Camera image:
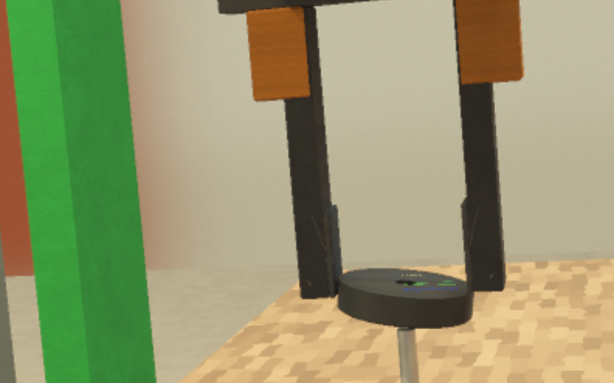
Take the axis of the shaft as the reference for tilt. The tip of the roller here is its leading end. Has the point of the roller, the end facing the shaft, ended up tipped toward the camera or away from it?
Away from it
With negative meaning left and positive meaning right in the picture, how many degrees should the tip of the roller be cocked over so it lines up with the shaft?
8.4°
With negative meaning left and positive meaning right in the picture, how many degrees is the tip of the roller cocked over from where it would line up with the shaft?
-8.4°
